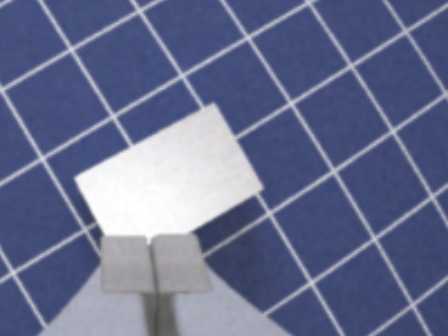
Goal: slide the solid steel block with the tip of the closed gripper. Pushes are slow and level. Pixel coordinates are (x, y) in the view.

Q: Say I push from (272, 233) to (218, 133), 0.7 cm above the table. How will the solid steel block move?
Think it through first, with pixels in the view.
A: In the view, it goes mostly up.
The center of mass is at (167, 187).
The push's line passes right of the center of mass.
Pushing up, right of the center of mass, turns it counterclockwise.
Answer: It slides, and turns counterclockwise by about 45° (seen from above).
